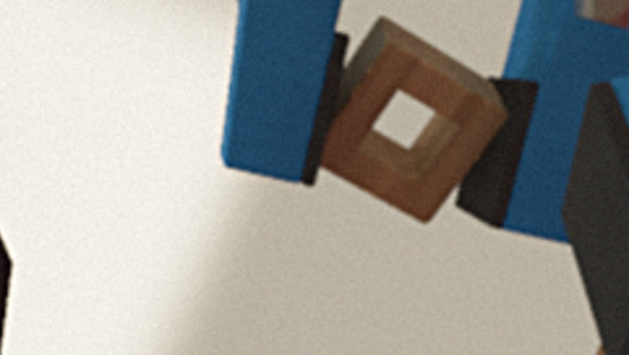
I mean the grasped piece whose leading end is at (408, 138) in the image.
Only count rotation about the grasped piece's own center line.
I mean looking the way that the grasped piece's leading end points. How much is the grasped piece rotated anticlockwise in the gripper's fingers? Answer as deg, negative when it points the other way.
17

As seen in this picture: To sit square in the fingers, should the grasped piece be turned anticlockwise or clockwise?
anticlockwise

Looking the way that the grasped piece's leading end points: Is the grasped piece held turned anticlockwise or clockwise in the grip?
anticlockwise

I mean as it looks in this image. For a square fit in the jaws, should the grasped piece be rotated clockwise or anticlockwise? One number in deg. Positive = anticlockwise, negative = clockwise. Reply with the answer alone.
17
